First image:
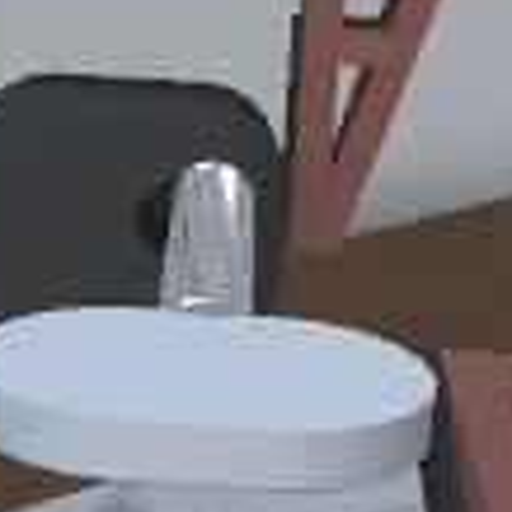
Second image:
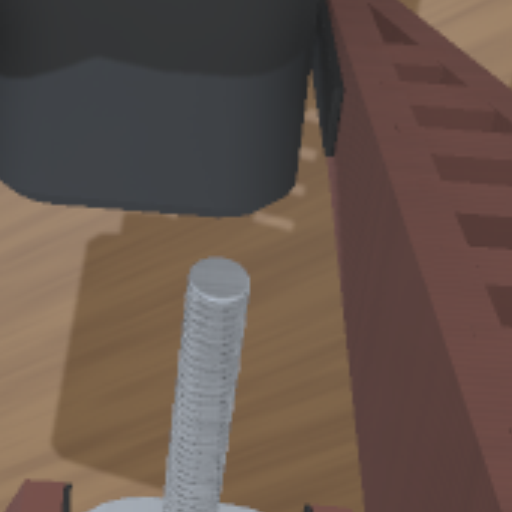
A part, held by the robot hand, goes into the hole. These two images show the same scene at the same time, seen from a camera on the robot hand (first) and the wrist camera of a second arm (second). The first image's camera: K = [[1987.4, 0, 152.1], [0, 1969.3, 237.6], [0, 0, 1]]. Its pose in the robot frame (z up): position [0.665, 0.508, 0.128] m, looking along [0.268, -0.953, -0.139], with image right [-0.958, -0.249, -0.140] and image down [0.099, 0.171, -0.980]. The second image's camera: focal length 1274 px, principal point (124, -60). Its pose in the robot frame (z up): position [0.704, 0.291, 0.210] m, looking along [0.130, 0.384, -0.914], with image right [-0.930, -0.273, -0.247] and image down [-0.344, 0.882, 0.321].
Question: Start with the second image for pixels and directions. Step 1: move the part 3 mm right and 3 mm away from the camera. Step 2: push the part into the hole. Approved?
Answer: Not yet. That move goes the wrong way. Tilt the part's back end 8.8° toward the camera, pivoting on its tip. Shift the part 3 mm left and 3 mm away from the camera. Then push it straight in.
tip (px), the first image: (213, 197)
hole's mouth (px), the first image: (177, 220)
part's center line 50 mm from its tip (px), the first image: (196, 447)
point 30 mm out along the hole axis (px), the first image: (168, 275)
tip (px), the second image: (219, 277)
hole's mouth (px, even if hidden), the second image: (198, 172)
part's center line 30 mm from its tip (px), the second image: (192, 493)
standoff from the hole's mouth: 9 mm
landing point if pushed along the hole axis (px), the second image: (228, 192)
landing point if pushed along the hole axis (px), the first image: (213, 184)
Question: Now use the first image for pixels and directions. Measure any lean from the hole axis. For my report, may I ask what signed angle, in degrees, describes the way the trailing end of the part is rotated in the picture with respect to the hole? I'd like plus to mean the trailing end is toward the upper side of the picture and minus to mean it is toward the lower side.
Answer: -8.8°
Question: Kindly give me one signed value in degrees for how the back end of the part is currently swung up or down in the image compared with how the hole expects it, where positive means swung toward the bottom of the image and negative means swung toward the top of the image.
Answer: +8.8°
